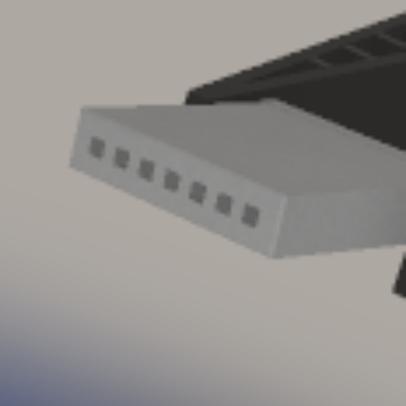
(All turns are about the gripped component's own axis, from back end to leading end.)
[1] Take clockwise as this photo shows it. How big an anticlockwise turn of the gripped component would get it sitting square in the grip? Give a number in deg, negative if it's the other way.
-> -4

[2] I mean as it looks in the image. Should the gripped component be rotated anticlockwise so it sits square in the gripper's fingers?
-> No
